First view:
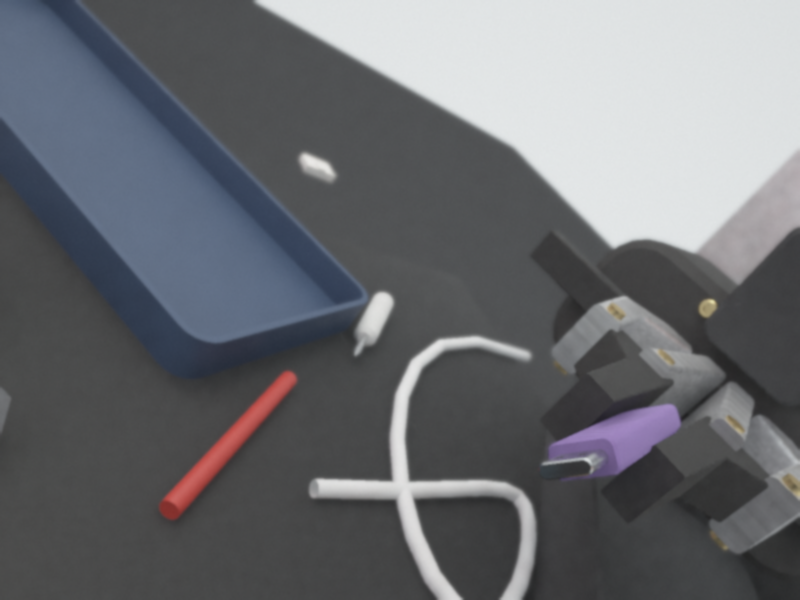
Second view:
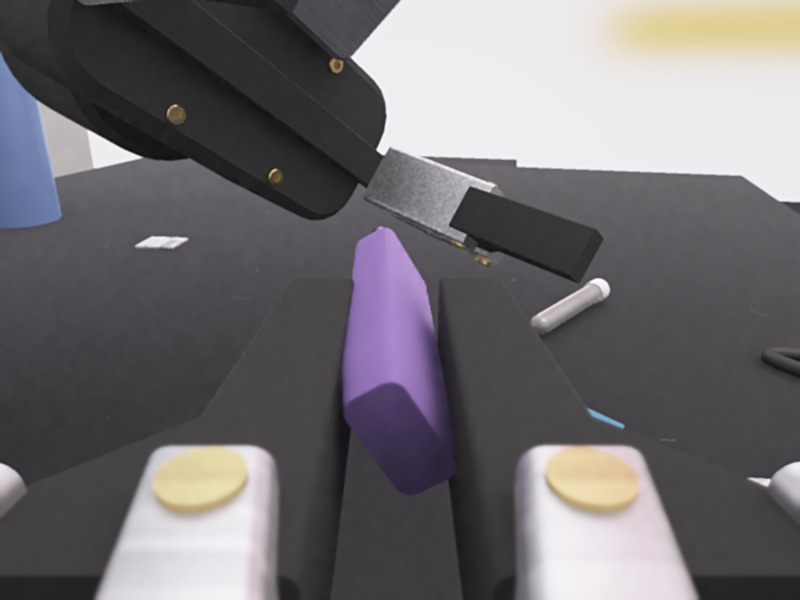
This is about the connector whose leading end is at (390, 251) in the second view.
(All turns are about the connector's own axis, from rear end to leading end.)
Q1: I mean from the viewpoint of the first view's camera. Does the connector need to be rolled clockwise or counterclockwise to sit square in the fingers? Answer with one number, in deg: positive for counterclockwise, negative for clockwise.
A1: 30.6

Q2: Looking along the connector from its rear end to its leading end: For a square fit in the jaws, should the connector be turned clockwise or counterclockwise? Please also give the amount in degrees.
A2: 30.6° clockwise

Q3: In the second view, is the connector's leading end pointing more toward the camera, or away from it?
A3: Away
